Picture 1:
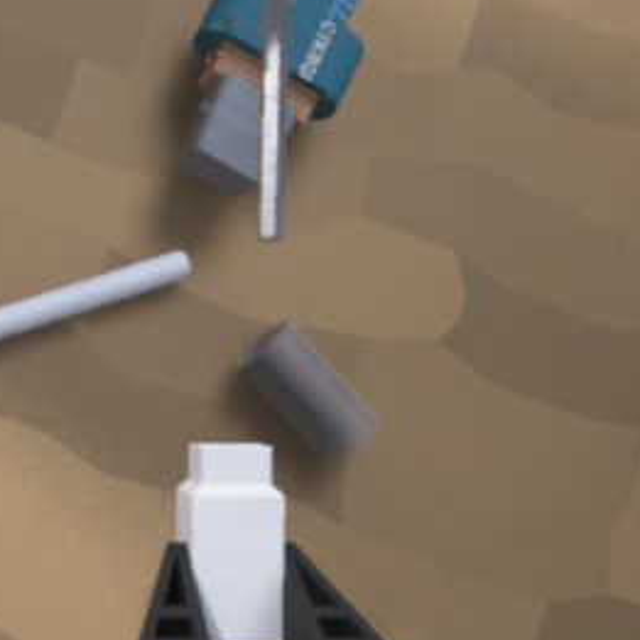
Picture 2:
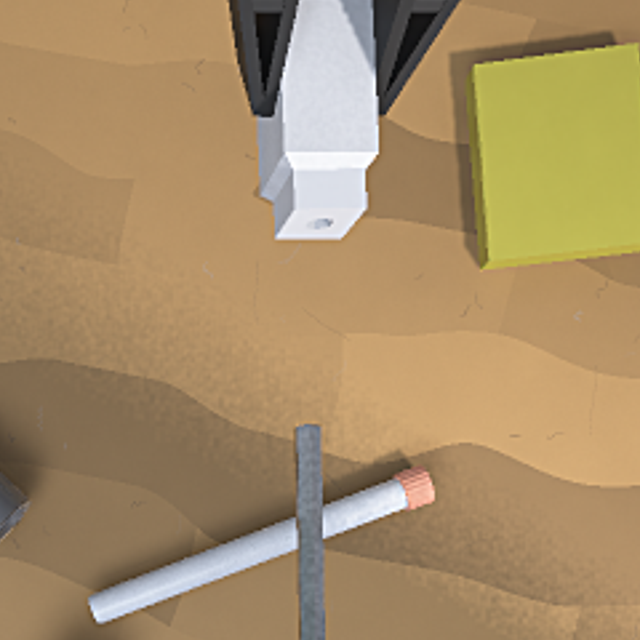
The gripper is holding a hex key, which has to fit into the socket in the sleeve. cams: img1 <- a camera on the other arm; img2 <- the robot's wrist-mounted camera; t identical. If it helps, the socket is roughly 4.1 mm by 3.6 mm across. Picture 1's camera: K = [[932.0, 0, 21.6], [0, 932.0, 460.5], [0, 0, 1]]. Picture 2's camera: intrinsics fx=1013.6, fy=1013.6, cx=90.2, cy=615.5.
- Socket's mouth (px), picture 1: [228, 445]
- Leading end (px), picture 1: [269, 240]
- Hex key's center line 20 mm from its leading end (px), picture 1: [273, 96]
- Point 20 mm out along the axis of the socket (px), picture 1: [230, 308]
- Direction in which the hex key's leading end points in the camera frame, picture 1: [-0.02, 1.00, 0.04]
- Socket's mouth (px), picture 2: [319, 223]
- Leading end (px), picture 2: [307, 426]
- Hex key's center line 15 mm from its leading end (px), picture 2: [309, 537]
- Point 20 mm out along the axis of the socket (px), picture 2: [325, 366]
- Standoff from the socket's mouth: 29.2 mm
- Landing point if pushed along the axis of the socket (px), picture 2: [298, 210]
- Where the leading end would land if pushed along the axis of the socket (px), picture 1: [265, 446]

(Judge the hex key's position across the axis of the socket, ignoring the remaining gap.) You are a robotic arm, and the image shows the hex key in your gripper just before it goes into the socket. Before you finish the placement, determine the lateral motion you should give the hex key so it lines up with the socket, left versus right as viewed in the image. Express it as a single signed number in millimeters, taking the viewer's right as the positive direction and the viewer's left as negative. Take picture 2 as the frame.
+2.8 mm

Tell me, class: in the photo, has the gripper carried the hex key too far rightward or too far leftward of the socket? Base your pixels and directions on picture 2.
It has carried it too far leftward.

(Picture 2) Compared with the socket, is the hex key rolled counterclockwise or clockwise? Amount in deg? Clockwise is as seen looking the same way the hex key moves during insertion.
Unclear from this view: somewhere between 21° clockwise and 24° counterclockwise. A closer look or another angle would help.

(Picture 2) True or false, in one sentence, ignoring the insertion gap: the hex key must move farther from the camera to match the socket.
True, it must move farther from the camera.

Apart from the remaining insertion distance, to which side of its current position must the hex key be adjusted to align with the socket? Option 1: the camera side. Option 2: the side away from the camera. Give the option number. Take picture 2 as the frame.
2

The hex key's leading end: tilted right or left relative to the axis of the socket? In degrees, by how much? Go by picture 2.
1° right

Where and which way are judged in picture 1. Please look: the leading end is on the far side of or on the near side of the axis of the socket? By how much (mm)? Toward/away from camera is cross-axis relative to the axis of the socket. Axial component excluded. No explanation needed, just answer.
3.4 mm to the near side
